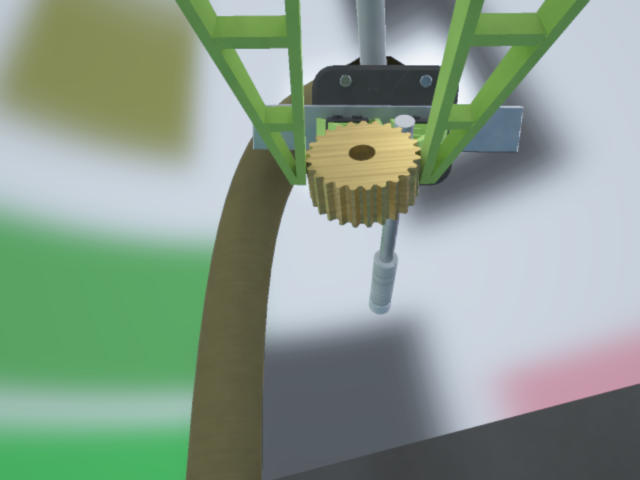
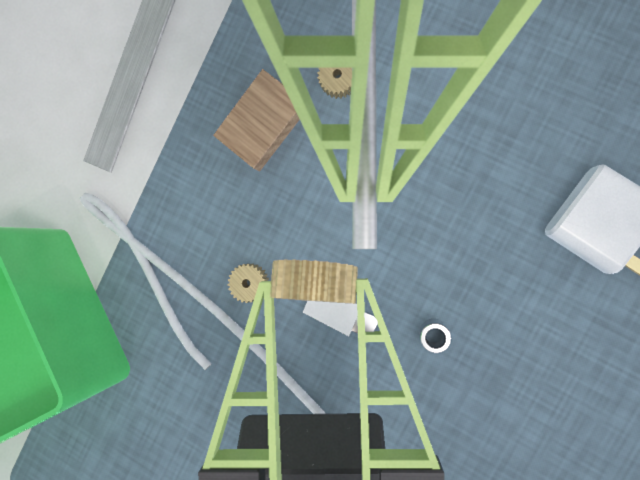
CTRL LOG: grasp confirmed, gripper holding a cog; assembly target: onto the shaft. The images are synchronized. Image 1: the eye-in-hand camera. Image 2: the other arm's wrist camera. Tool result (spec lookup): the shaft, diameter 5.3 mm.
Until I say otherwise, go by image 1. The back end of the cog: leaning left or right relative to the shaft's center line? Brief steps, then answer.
Leading end at x=363, y=190
10 mm back along its center line: x=362, y=152
If it were straight, that would be at x=365, y=156
The difference has a component of 4.0 px left
At about 4.88 px/mm, that's 4.0 / 4.88 = 0.8 mm
Its back end leans asin(0.8 / 10) = 5° that way, so its leading end points right
Answer: left
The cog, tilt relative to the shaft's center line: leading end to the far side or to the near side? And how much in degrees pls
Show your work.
If it were straight, the cog would be seen about 44° from end-on
It's seen about 50° from end-on
Its back end leans 50 - 44 = 6° to the far side, so its leading end points to the near side
Answer: 6 deg to the near side
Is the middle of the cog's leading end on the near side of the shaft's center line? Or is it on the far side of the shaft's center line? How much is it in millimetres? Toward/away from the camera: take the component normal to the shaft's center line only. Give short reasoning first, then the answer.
Image 1: leading end at x=363, y=190, shaft at x=404, y=121
Image 2: leading end at x=315, y=264, shaft at x=364, y=248
Let g be the gap along the axis, d the offset away from image 1's camera, and s the offset to the right in image 1
s ≈ -8.1 mm
In image 1 it looks -15.5 mm out along the axis: 0.79 g + 0.61 d + 0.02 s = -15.5
In image 2 it looks 4.4 mm out along the axis: 1.0 g - 0.01 d = 4.4
Solving: g = 4.1 mm, d = -30.4 mm
Answer: 30.4 mm to the near side
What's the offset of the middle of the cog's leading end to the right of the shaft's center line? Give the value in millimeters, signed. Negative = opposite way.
-8.1
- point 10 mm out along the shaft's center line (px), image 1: x=409, y=88
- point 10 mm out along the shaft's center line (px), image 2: x=364, y=294
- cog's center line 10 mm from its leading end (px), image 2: x=312, y=300
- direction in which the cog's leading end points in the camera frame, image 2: [0.07, -0.99, 0.14]
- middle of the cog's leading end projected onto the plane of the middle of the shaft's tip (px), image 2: x=315, y=250
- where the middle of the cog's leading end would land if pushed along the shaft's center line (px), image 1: x=362, y=202
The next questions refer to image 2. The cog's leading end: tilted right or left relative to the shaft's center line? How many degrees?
4 deg right
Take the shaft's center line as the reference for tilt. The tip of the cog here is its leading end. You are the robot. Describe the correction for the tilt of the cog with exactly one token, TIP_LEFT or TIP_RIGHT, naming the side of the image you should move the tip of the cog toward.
TIP_LEFT
